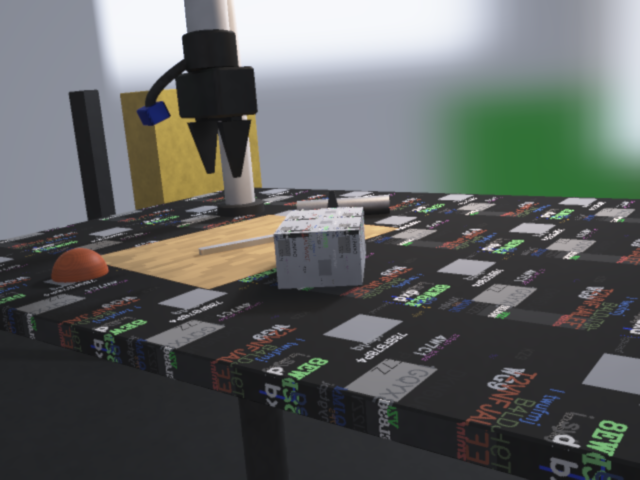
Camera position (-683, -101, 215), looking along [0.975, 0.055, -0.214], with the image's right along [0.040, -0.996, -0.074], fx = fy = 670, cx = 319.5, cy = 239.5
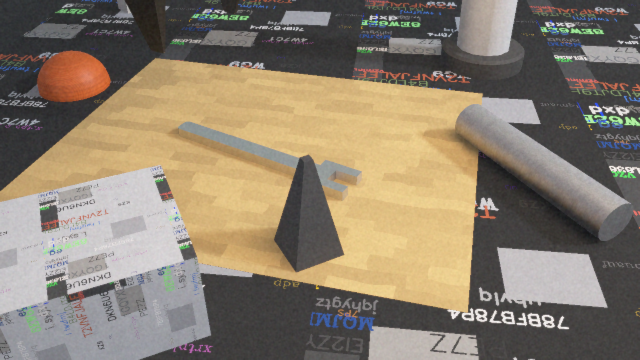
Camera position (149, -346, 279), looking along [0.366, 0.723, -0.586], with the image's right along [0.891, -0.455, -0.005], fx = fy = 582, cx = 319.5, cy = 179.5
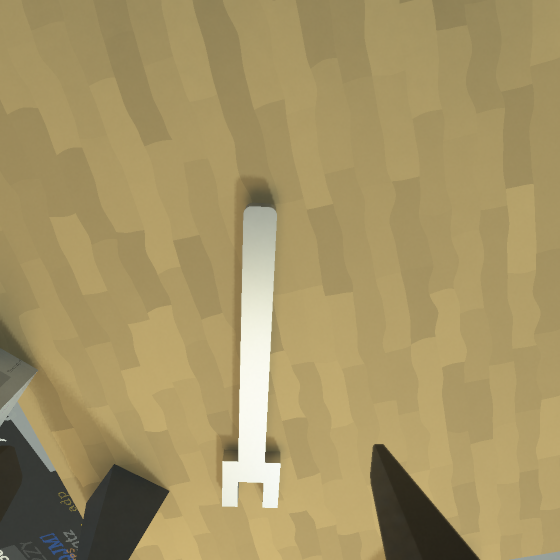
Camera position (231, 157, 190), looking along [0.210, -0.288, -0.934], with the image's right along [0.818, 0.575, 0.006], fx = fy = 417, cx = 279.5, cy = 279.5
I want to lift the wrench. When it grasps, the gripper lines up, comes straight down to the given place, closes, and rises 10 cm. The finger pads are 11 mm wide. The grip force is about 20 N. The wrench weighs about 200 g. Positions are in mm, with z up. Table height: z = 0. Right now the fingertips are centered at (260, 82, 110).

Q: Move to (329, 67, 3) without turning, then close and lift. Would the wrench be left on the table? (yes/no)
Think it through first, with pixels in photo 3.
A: Open fingertips: (248, 383) and (412, 382)
Their height above the table: 3 mm
Way in: a finger hits the wrench at (248, 396).
Answer: yes

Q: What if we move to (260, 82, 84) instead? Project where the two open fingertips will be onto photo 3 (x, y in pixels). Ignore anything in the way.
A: (67, 397) and (353, 396)

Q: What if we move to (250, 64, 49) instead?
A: (65, 360) and (288, 359)

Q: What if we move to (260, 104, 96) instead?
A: (83, 365) and (414, 364)

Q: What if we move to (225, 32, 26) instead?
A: (9, 355) and (201, 354)
